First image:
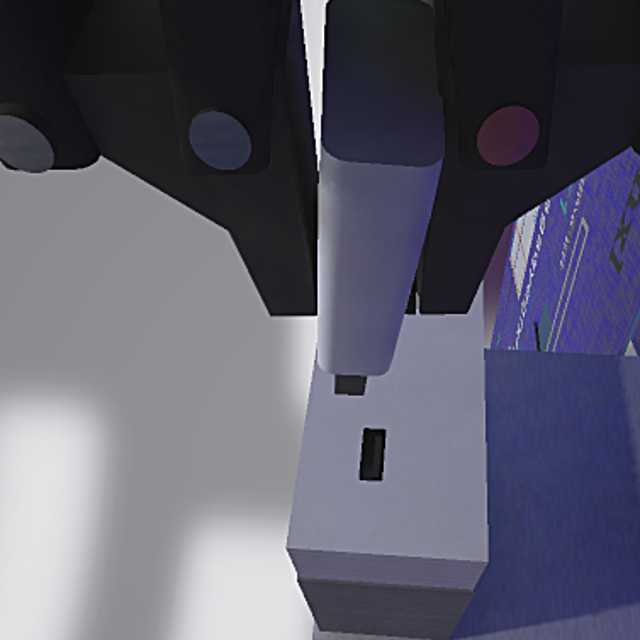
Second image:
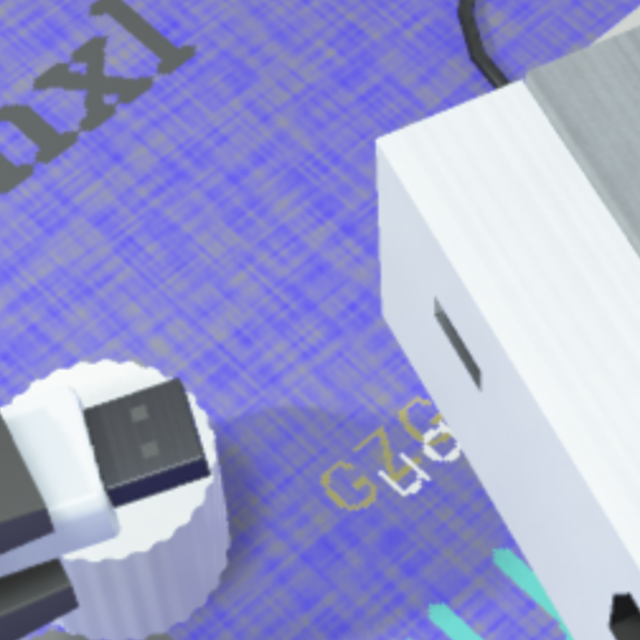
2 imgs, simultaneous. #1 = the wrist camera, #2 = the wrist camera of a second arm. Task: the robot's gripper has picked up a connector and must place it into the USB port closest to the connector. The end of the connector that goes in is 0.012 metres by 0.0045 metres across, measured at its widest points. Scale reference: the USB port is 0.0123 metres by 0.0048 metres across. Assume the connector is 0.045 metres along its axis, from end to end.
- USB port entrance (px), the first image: [372, 454]
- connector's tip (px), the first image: [349, 359]
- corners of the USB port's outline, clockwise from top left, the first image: [363, 427], [386, 429], [382, 481], [358, 480]
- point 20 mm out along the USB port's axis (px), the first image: [371, 398]
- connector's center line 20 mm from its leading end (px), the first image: [359, 278]
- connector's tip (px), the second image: [196, 426]
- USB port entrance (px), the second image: [457, 343]
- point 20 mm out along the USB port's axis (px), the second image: [306, 408]
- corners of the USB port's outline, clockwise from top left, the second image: [434, 293], [481, 372], [480, 393], [434, 315]
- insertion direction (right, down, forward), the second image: [0.90, -0.40, 0.19]
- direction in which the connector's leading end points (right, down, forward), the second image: [0.95, -0.32, 0.02]
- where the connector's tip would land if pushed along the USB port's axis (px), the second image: [450, 317]
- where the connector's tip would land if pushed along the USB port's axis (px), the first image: [357, 461]

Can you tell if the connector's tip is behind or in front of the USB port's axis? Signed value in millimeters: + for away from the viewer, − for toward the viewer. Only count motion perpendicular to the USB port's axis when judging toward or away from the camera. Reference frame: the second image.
-1.7

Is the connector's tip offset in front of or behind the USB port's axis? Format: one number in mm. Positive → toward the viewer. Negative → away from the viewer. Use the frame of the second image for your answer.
1.7

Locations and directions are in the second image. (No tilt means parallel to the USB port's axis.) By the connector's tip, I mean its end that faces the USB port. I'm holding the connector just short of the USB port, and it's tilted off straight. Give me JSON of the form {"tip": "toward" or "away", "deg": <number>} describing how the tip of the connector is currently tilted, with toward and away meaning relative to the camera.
{"tip": "toward", "deg": 10}

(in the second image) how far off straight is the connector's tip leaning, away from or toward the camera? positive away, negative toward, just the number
-10°

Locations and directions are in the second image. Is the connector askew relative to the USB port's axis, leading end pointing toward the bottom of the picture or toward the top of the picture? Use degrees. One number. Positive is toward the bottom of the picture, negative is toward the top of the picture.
5

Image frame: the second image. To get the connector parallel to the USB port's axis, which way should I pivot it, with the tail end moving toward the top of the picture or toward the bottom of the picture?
down

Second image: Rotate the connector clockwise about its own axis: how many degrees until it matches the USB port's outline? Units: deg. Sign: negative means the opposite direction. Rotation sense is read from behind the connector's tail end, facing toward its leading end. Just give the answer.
5
